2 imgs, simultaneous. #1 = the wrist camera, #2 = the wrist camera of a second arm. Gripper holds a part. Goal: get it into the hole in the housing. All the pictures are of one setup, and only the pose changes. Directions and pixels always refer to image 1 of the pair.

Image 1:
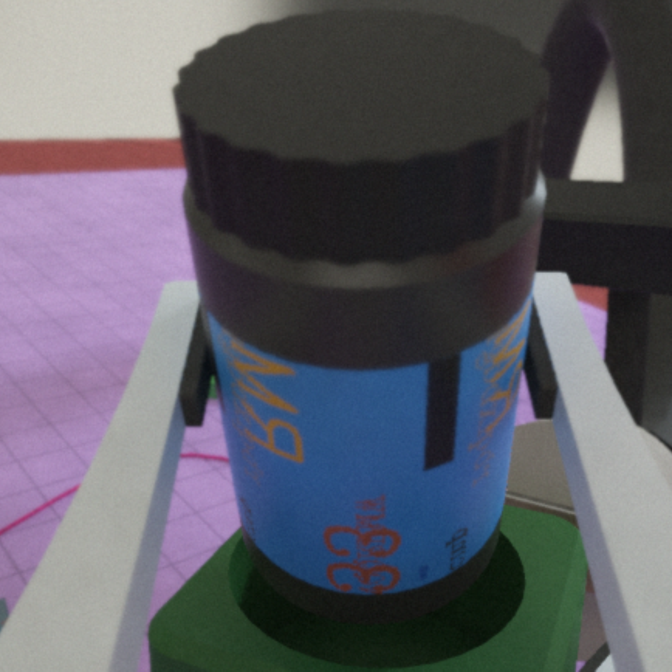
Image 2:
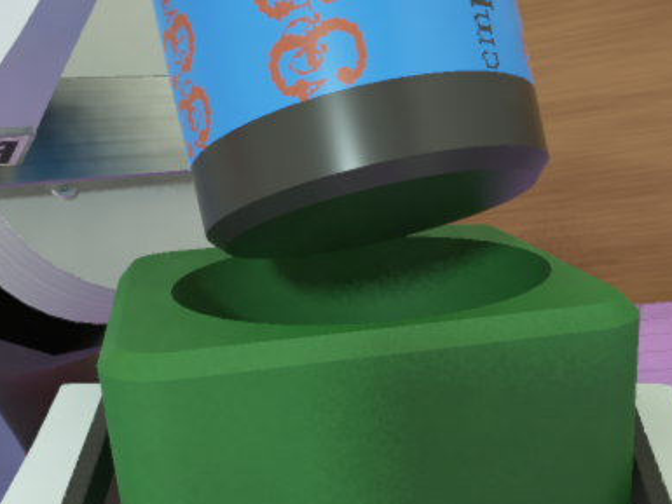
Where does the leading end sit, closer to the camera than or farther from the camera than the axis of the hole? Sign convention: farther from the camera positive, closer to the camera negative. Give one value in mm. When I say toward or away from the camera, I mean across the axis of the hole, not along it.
4

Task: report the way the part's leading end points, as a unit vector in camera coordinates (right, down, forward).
[0.03, 0.79, 0.62]

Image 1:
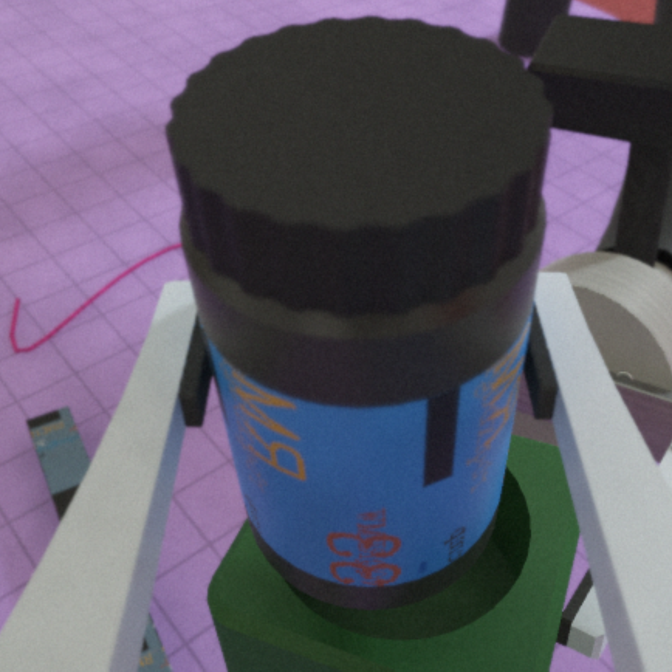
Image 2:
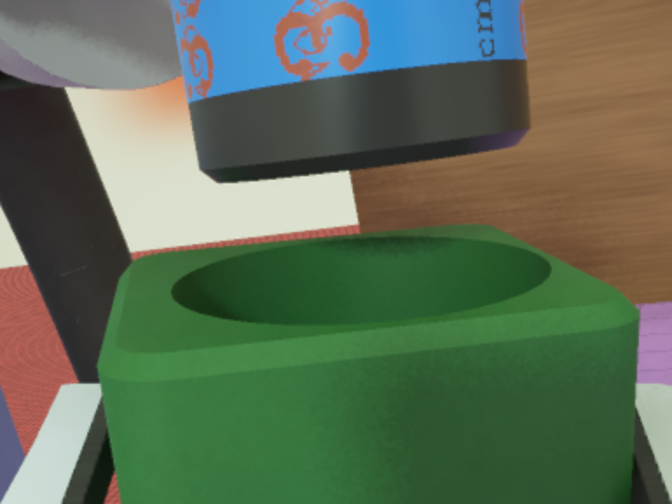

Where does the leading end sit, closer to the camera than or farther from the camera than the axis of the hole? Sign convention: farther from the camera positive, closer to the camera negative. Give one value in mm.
-5

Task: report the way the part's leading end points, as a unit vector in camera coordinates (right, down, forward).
[0.03, 0.71, 0.71]

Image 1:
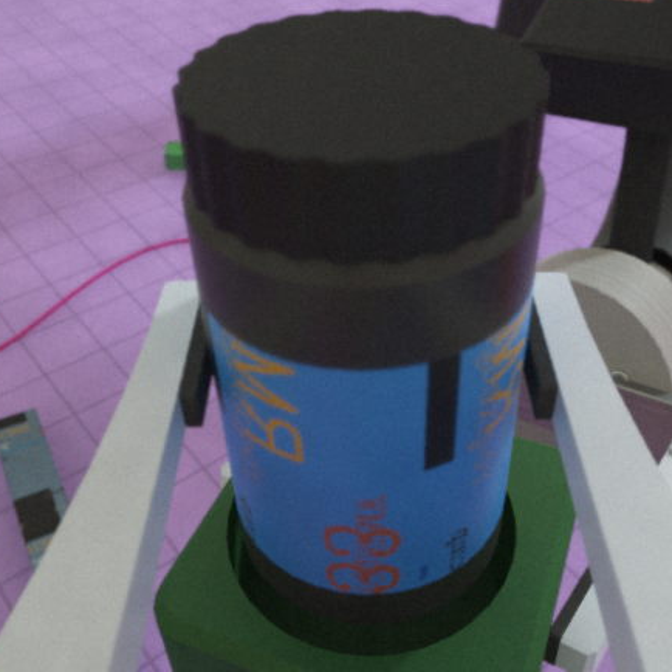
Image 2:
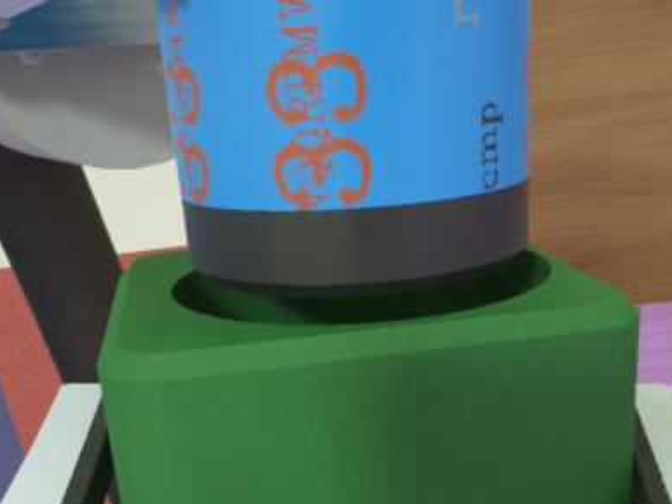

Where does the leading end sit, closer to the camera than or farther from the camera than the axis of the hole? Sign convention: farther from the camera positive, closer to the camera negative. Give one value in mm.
0

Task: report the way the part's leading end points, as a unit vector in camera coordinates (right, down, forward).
[0.03, 0.79, 0.62]

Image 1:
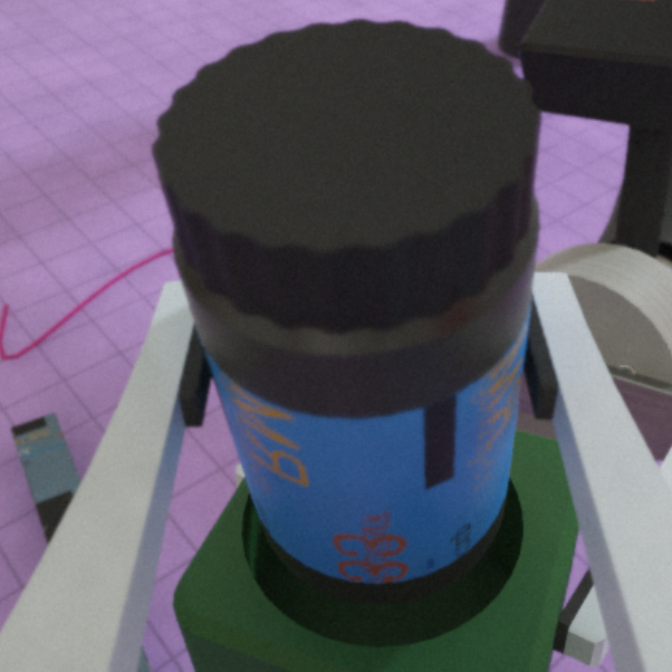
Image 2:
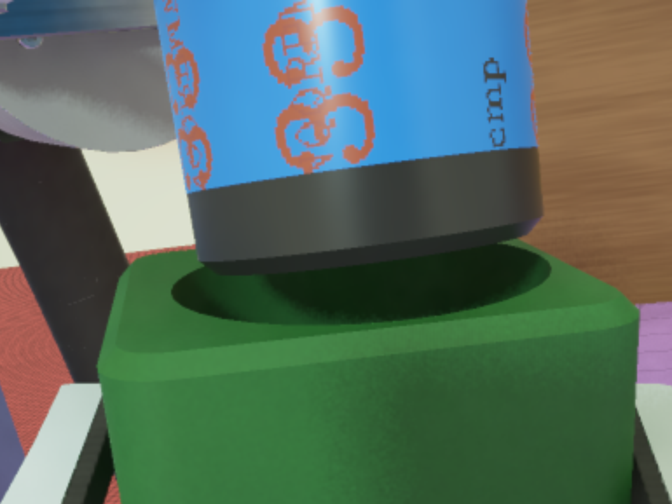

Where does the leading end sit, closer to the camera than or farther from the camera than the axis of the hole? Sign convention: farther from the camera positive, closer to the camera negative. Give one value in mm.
3

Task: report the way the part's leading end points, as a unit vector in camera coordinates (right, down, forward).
[0.07, 0.68, 0.73]

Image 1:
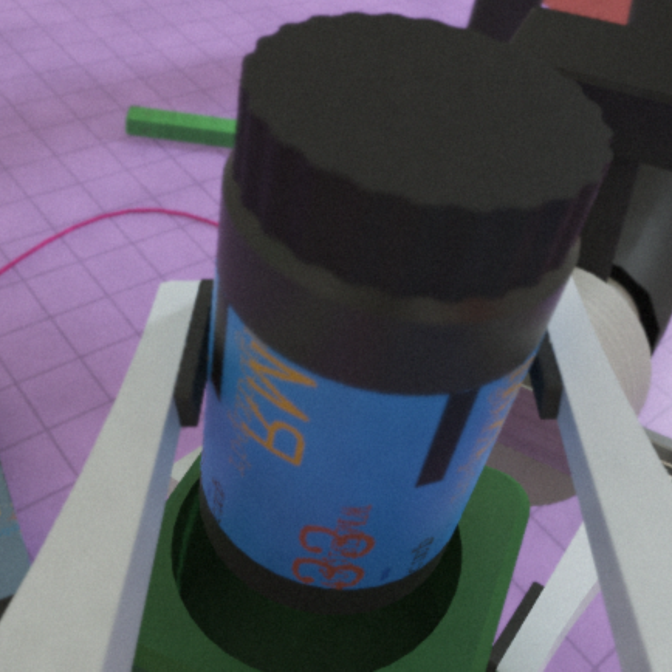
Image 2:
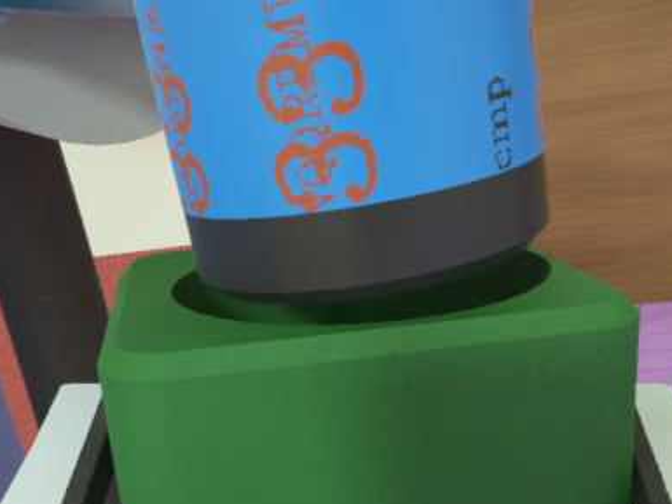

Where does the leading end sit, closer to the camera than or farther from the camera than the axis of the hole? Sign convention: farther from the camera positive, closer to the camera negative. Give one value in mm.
5

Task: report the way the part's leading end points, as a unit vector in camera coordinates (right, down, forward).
[-0.17, 0.73, 0.66]
